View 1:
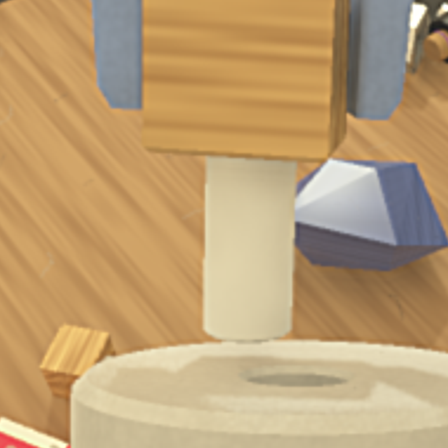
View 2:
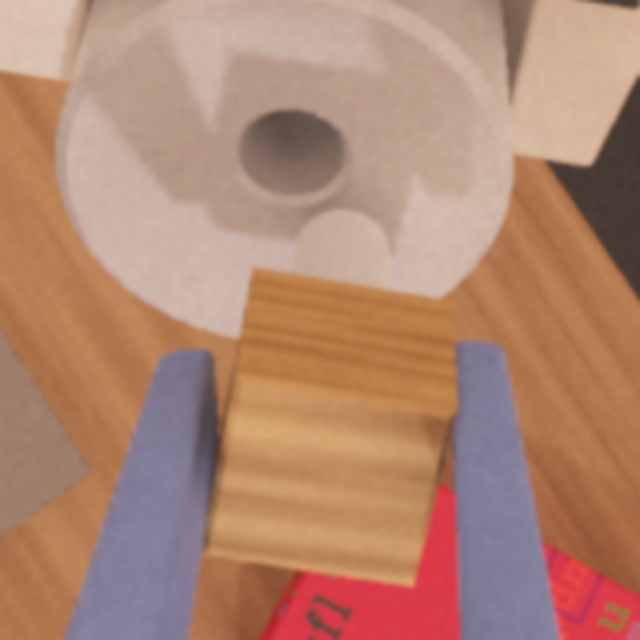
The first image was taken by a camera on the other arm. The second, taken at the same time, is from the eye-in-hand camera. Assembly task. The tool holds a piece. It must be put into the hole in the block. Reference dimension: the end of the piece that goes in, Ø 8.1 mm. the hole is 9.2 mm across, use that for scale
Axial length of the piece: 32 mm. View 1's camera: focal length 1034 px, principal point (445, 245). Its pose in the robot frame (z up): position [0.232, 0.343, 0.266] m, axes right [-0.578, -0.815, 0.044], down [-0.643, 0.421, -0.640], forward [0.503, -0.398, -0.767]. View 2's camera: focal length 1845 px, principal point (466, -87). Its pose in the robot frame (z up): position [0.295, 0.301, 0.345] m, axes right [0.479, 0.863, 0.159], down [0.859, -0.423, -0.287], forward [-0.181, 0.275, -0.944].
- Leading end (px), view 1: (247, 331)
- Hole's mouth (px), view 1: (298, 375)
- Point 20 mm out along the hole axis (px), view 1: (305, 146)
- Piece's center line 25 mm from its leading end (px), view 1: (254, 60)
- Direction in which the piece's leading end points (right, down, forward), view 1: [-0.06, 0.98, 0.21]
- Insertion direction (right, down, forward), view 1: [-0.04, 1.00, 0.05]
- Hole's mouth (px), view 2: (291, 158)
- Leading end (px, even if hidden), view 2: (342, 248)
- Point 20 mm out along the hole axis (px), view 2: (275, 320)
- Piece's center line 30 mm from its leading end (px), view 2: (328, 469)
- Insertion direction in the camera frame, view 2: [-0.02, -0.50, 0.87]
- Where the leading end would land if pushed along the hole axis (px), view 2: (343, 227)
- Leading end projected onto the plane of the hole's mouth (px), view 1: (246, 361)
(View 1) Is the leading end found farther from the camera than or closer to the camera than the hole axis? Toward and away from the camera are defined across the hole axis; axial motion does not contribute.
Farther
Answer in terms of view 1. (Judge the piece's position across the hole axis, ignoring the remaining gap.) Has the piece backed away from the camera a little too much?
Yes
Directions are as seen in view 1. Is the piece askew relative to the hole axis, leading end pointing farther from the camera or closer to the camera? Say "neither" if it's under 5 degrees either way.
Farther
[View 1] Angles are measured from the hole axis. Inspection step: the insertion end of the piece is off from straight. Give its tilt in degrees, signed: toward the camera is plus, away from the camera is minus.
-9.4°
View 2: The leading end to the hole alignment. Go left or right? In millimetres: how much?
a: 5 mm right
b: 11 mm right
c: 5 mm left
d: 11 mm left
c
